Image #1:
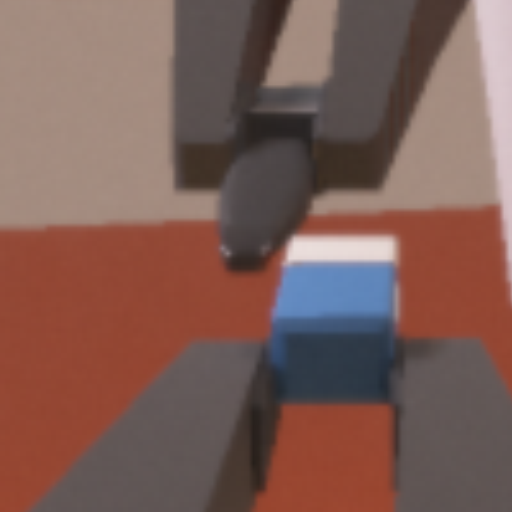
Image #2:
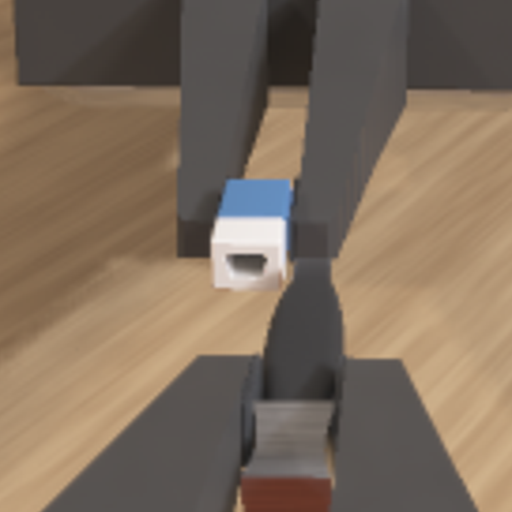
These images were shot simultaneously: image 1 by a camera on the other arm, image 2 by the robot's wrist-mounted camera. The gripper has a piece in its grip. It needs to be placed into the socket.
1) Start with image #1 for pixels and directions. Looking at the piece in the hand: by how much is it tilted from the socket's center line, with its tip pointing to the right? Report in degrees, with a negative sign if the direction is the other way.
0
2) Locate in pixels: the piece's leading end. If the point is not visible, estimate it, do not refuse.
(243, 263)
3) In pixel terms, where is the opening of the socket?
(345, 276)
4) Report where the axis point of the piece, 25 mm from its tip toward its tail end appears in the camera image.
(267, 193)
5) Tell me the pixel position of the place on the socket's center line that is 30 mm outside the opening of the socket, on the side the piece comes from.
(357, 192)
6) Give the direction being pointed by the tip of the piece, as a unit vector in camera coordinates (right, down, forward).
[-0.01, 0.19, -0.98]
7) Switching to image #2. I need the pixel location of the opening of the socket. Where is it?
(246, 266)
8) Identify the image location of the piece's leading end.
(314, 263)
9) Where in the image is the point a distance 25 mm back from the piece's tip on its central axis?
(304, 350)
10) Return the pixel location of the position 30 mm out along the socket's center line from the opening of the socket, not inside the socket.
(225, 373)
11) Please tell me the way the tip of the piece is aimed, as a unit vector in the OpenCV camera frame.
[0.00, -0.36, 0.93]
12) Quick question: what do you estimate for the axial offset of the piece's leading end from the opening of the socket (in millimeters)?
0.9
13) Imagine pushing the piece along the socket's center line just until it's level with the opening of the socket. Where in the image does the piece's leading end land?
(314, 260)
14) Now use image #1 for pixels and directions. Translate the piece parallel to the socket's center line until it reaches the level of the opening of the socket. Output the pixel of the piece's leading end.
(242, 266)
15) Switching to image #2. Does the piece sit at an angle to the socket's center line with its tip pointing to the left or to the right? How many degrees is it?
0°
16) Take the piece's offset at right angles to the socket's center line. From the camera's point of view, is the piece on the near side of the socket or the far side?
The near side.
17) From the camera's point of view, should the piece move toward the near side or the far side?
Toward the far side.
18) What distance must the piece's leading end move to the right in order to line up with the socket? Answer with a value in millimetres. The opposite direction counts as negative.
-8.5
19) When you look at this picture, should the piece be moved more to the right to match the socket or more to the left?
left
